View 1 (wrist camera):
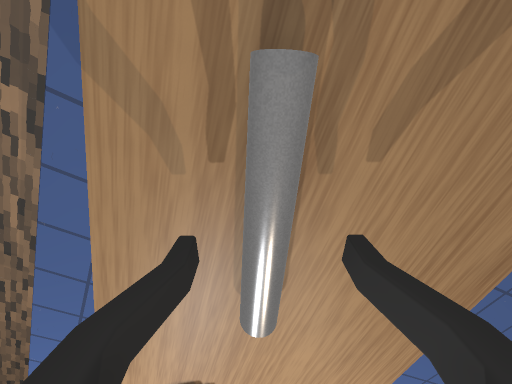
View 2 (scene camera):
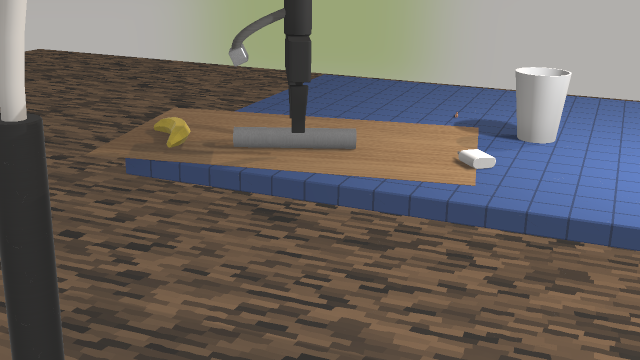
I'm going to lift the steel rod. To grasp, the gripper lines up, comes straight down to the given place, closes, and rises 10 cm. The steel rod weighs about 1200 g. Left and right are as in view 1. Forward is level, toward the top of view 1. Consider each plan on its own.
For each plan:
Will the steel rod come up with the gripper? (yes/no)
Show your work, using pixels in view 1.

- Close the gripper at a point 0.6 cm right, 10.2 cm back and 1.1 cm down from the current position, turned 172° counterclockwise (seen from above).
Open fingertips: (222, 333) and (323, 340)
Their height above the table: 2.6 cm
Way in: clear.
The fingers overlap it by 0.5 cm from their tips.
They meet a corner or a slope.
That's too steep for friction to hold.
Answer: no

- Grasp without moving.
Open fingertips: (197, 249) and (344, 248)
Their height above the table: 3.7 cm
Way in: clear.
Between the pads: nothing. They close 0.5 cm short of it.
Answer: no
